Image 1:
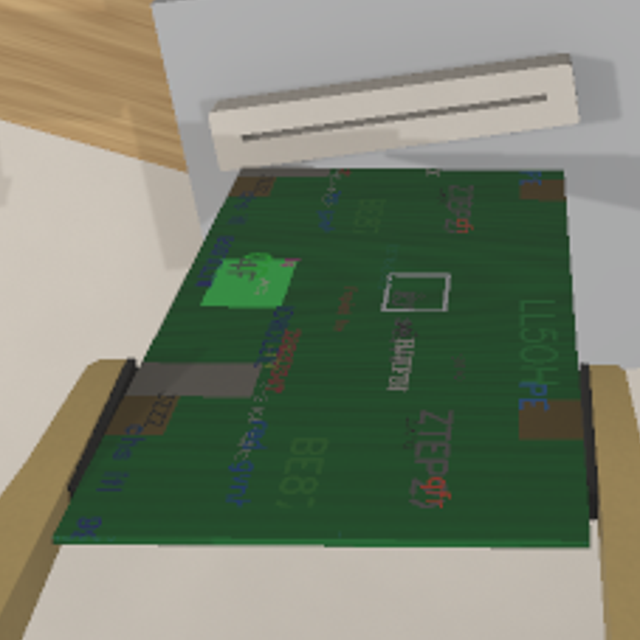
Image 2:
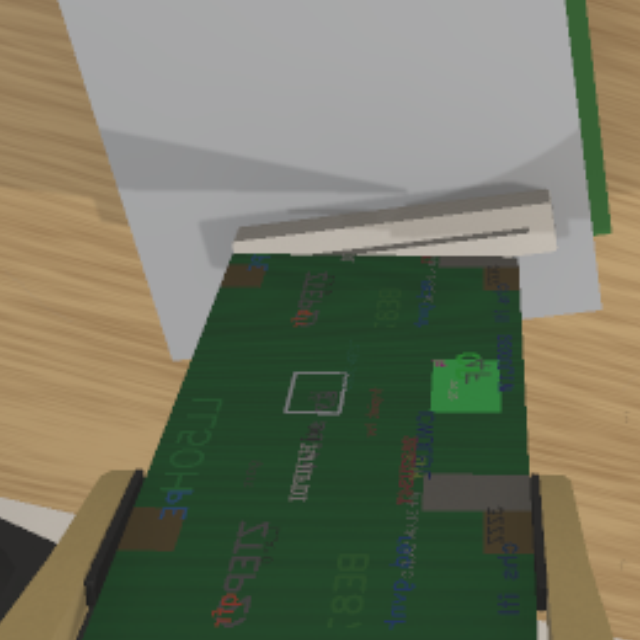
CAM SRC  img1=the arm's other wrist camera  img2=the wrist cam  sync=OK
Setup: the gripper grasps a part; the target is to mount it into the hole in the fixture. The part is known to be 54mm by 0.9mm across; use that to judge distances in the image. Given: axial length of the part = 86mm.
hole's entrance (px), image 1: (393, 118)
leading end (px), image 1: (403, 170)
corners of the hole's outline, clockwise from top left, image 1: (246, 134), (540, 94), (541, 101), (248, 141)
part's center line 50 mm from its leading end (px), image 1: (366, 339)
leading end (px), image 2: (375, 256)
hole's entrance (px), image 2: (394, 246)
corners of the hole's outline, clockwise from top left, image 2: (266, 259), (523, 228), (524, 233), (267, 265)
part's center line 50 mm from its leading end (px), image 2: (344, 444)
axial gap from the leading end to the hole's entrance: 11 mm
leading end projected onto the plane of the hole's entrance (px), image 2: (380, 226)
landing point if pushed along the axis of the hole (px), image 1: (409, 143)
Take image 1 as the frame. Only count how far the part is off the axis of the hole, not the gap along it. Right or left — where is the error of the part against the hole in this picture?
Right
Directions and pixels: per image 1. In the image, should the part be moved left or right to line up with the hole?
Left
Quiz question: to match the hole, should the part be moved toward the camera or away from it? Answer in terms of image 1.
Toward it
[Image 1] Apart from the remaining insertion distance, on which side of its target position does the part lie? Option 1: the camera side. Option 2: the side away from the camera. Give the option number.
2
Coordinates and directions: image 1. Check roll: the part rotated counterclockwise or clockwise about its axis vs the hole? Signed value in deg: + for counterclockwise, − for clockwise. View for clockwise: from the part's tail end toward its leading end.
-9
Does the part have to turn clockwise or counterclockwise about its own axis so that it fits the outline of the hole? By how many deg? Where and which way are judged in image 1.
counterclockwise, 9 degrees
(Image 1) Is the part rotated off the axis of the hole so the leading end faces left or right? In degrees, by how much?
0 degrees
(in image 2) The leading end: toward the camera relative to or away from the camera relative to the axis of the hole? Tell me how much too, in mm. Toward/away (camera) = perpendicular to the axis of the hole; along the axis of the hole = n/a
toward, 4 mm
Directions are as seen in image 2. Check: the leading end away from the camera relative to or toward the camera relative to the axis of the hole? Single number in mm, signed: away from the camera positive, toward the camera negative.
-4
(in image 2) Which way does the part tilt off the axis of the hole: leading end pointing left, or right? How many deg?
0 degrees
